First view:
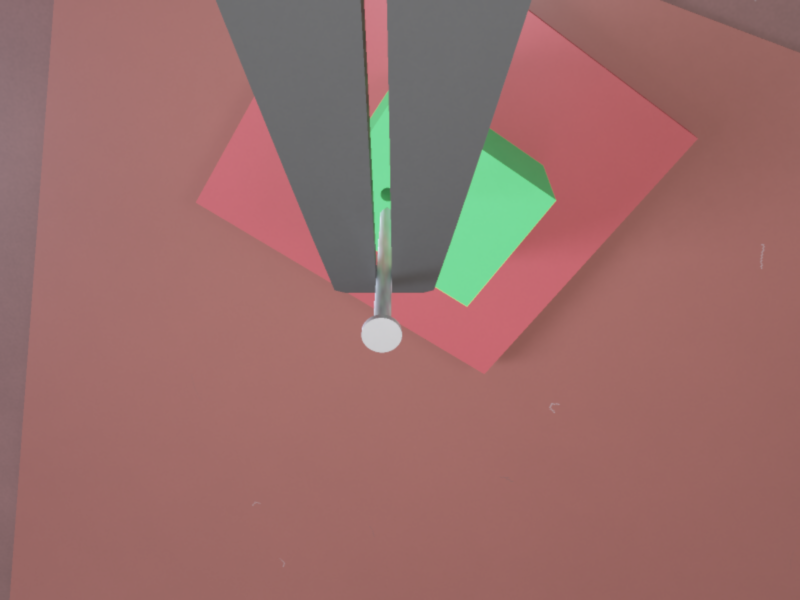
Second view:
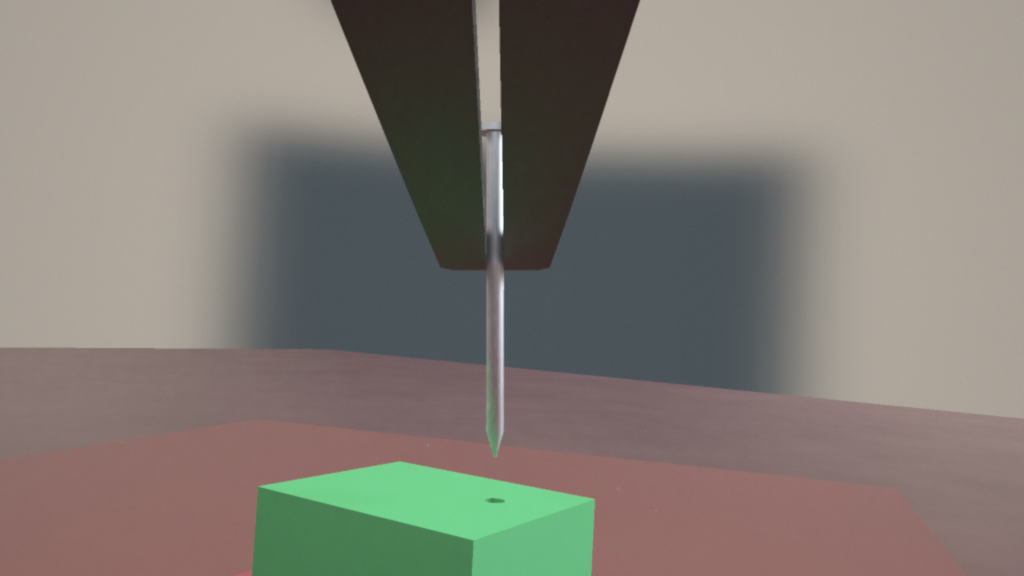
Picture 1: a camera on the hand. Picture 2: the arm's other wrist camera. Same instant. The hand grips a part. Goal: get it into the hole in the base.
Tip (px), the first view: (387, 207)
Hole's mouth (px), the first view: (387, 194)
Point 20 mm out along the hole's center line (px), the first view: (380, 234)
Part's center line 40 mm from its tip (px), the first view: (382, 305)
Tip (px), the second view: (494, 457)
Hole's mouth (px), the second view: (494, 500)
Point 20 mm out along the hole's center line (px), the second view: (502, 361)
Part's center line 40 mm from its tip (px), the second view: (495, 183)
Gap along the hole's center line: 6 mm
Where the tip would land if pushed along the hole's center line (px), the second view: (492, 499)
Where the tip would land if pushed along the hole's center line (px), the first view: (389, 196)
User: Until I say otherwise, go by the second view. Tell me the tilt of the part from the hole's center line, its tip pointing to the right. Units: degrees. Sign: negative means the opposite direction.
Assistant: 3
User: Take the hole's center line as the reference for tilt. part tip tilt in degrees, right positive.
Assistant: 3
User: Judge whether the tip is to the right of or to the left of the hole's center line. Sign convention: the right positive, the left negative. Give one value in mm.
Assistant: 0
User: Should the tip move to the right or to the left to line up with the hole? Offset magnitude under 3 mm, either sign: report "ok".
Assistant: ok
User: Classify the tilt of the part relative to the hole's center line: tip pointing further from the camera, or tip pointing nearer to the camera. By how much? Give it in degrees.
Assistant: Further, 1°
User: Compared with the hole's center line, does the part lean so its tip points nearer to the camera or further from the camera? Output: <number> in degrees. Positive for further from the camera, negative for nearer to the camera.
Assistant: 1
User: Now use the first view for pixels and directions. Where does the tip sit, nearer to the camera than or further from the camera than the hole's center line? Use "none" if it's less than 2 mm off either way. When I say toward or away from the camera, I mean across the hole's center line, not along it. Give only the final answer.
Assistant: none
